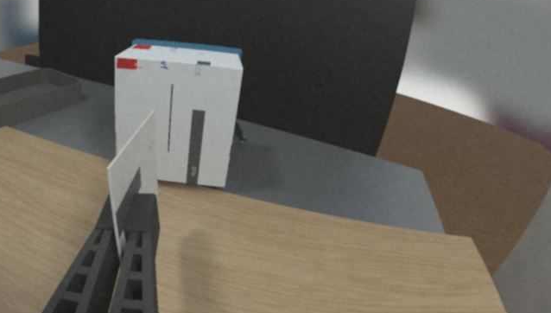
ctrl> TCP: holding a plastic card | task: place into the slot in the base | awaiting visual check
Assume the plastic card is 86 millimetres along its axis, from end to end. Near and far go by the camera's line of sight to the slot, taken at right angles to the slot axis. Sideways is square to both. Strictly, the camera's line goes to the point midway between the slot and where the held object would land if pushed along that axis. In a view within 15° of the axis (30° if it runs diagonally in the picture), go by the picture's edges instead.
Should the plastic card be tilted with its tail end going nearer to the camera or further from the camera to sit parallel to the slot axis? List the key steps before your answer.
If it were straight, the plastic card would be seen about 32° from end-on
It's seen about 21° from end-on
Its tail end leans 32 - 21 = 11° nearer to the camera, so its tip points further from the camera
Answer: further
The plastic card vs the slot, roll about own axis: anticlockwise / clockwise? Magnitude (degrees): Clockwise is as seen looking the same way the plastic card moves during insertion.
6° anticlockwise
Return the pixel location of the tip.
(155, 157)
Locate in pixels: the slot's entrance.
(170, 119)
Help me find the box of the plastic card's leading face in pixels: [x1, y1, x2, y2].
[153, 112, 158, 198]
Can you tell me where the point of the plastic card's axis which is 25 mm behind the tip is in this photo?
(148, 174)
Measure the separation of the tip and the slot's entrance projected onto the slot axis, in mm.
55.1
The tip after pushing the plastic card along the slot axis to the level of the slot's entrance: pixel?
(170, 119)
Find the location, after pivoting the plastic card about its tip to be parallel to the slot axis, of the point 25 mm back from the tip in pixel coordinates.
(146, 183)
